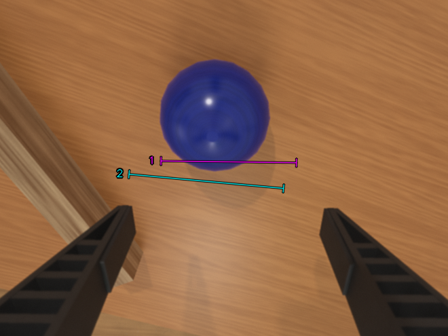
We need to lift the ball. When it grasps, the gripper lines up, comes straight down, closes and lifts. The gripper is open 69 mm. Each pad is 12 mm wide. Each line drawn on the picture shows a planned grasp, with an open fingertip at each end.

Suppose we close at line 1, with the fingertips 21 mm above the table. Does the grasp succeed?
No.
